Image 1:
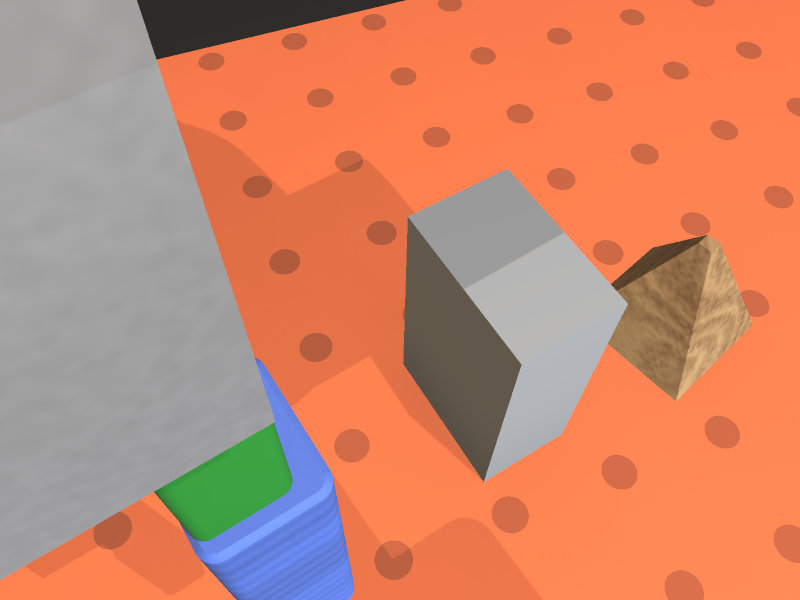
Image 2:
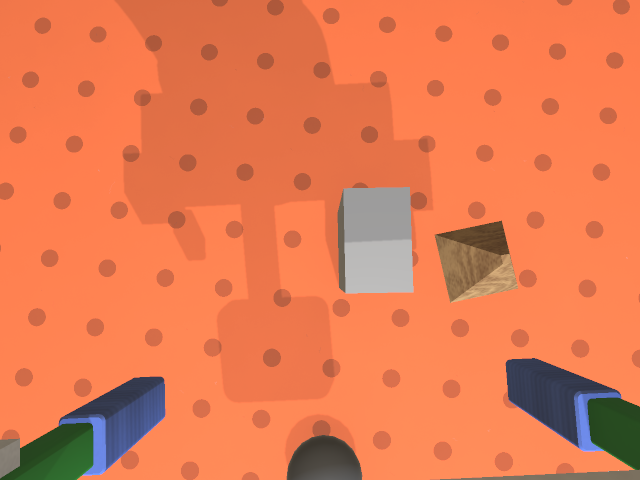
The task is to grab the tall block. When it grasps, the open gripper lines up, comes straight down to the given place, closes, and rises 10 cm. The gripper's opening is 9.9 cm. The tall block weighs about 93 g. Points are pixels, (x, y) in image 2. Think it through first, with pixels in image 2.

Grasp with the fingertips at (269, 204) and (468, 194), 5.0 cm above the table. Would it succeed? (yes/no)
Way in: clear.
The fingers overlap it by 2.7 cm from their tips.
Width at the pads: 2.8 cm
Once gripped, the pads press on it head-on.
Weight: about 93 g
Center of mass: (368, 245), 2.2 cm horizontally from the middle of where it's gripped
The pads can hold that.
Answer: yes
